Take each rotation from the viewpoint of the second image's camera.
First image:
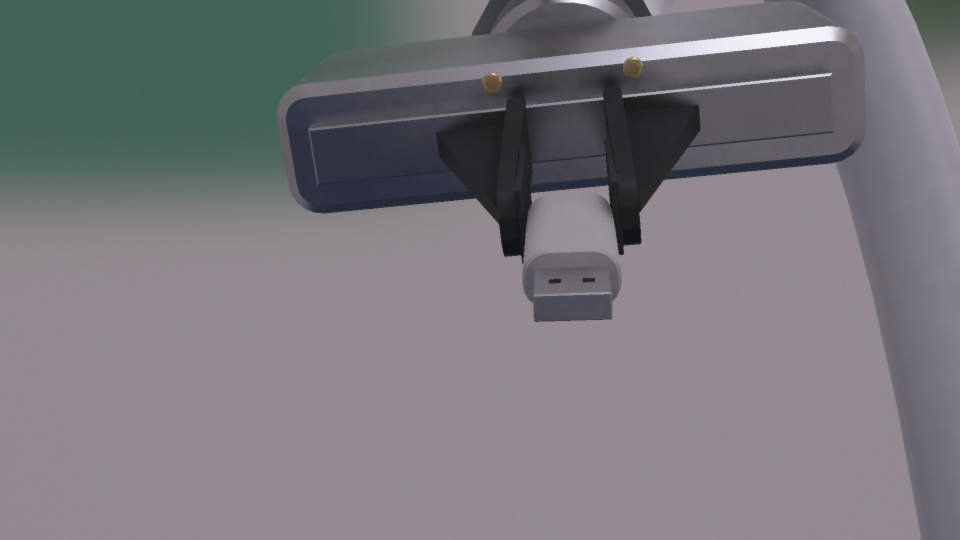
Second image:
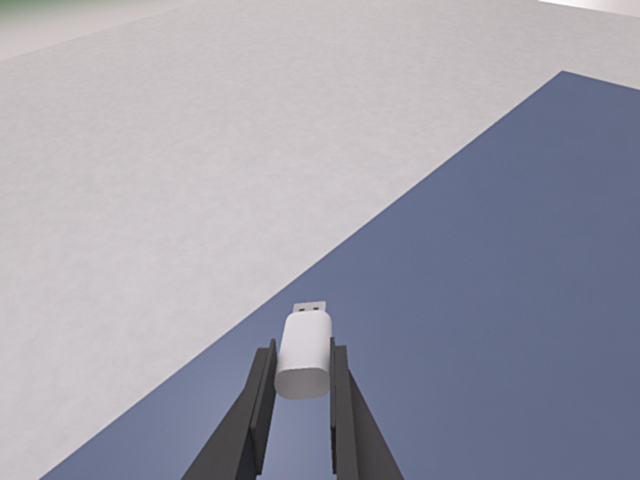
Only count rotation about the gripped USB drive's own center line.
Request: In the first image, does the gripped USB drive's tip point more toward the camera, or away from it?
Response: toward
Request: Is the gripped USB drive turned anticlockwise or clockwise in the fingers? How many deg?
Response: 4° anticlockwise
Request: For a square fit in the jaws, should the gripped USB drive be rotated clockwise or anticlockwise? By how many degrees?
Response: 4° clockwise
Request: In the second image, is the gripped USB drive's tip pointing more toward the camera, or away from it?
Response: away
